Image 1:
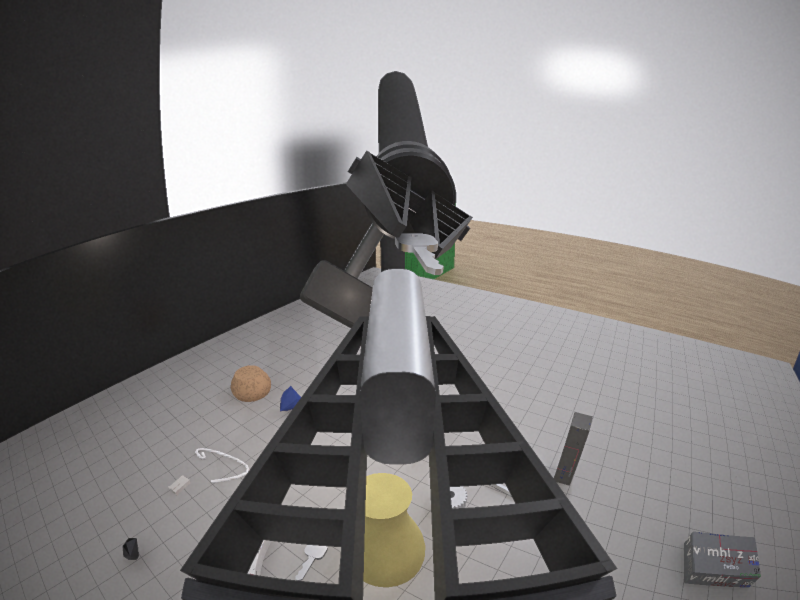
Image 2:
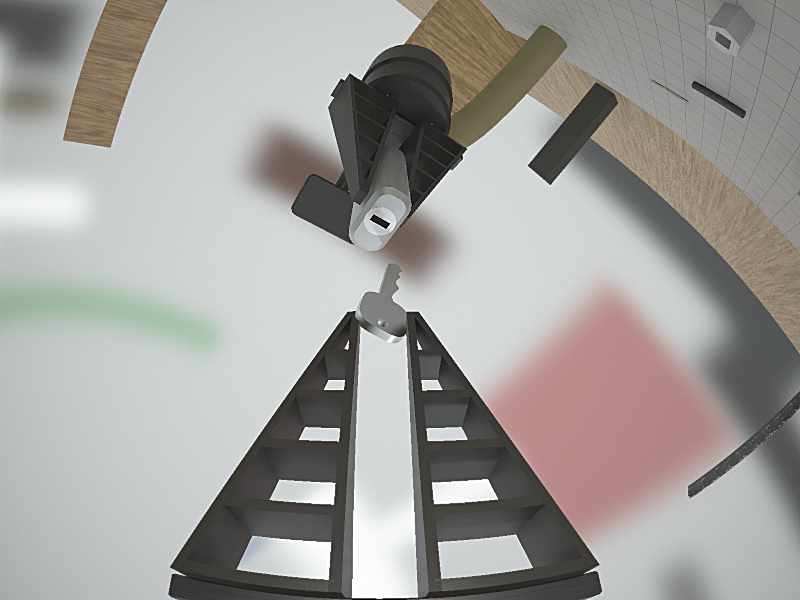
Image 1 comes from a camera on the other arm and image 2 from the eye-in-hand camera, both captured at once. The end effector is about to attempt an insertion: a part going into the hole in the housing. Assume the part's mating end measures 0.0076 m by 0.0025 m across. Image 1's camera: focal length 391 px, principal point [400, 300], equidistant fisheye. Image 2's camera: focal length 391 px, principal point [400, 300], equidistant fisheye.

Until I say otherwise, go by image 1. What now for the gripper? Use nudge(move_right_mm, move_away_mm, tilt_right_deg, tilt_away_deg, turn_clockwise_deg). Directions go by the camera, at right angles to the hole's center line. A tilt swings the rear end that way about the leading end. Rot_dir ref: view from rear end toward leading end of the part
nudge(-17.1, 9.9, 10, 1, 3)
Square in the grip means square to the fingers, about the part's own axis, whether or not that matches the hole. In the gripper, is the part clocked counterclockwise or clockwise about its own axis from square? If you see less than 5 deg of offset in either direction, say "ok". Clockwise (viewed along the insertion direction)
clockwise
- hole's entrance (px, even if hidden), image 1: [397, 308]
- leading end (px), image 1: [438, 272]
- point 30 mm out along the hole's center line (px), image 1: [397, 276]
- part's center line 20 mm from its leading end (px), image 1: [425, 254]
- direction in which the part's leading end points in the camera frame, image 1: [0.19, 0.44, -0.88]
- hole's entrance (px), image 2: [380, 221]
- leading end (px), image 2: [395, 266]
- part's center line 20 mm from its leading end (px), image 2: [389, 290]
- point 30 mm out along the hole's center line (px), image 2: [378, 260]
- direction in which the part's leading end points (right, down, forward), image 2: [0.12, -0.54, 0.83]
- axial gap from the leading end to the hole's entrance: 7.1 mm
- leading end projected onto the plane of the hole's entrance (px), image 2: [395, 257]
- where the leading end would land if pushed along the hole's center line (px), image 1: [439, 279]
